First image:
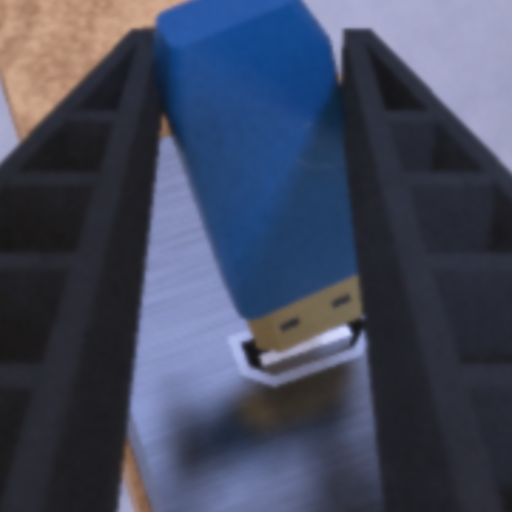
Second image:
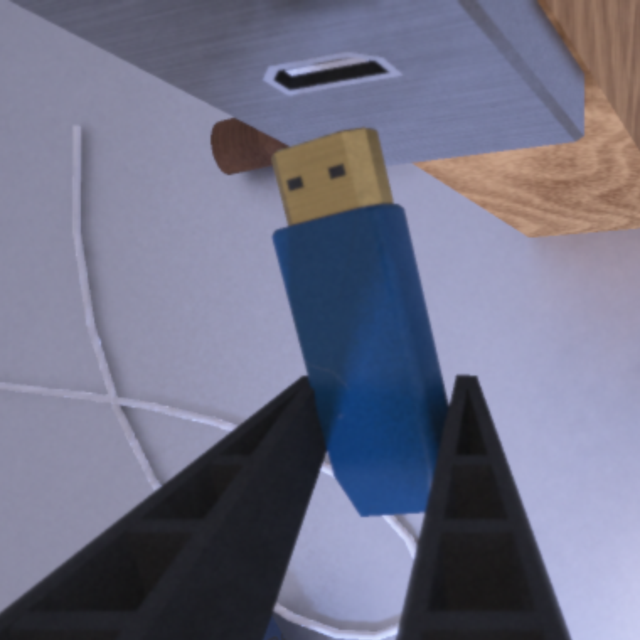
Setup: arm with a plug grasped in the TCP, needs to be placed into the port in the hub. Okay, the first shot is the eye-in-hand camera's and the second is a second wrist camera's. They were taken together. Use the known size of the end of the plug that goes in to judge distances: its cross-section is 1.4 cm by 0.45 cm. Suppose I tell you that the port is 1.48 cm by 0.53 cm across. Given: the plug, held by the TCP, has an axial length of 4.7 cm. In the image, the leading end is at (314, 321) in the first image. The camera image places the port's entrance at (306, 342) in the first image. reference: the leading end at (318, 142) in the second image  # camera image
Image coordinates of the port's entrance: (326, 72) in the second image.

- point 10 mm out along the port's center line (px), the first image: (309, 304)
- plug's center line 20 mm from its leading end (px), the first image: (281, 204)
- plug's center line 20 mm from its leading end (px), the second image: (358, 306)
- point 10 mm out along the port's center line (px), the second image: (326, 154)
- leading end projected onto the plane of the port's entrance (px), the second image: (318, 66)
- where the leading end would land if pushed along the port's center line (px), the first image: (310, 354)
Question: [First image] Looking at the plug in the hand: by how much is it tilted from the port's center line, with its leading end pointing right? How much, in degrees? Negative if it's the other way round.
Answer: 12.7
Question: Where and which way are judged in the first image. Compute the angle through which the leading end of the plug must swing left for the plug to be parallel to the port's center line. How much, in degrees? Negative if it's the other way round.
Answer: 12.7
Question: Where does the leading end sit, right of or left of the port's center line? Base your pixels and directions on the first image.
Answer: right
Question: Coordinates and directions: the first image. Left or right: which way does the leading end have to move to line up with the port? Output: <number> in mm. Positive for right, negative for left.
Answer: -0.7
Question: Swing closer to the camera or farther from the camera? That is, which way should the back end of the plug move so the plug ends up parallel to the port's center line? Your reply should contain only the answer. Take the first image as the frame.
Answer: closer
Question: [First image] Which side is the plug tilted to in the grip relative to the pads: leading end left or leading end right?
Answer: right
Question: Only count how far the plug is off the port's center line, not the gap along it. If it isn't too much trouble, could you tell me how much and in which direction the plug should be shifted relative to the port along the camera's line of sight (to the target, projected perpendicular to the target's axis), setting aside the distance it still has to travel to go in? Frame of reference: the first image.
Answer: 1.5 mm away from the camera
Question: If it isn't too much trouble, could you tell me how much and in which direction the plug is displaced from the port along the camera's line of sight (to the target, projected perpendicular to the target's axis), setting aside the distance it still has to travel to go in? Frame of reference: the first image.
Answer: 1.5 mm toward the camera
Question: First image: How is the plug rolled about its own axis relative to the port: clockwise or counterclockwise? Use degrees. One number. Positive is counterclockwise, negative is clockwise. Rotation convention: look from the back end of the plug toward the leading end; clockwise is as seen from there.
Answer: 2.2
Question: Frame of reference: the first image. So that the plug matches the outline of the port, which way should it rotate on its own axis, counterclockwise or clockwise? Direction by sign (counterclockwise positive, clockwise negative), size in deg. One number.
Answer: -2.2
